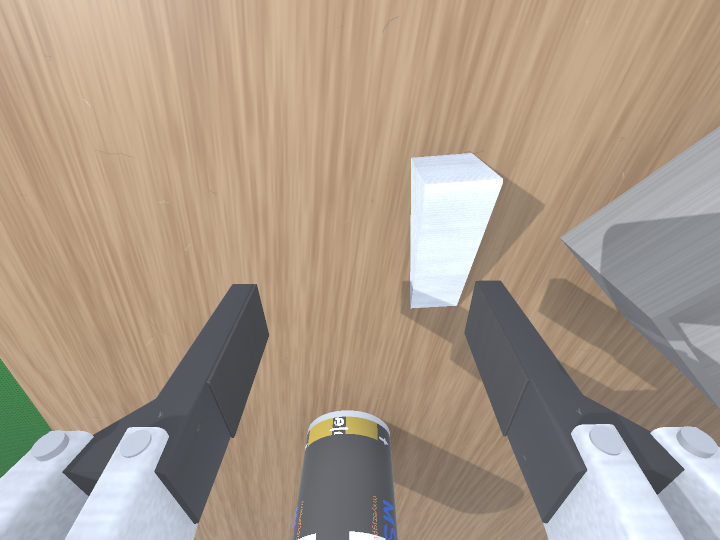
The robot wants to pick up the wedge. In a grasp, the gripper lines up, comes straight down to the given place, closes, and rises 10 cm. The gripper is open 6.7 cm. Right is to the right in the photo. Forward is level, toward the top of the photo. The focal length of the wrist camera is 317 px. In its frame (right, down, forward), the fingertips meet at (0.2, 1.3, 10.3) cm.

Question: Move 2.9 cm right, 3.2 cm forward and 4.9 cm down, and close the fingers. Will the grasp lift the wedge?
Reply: Yes.
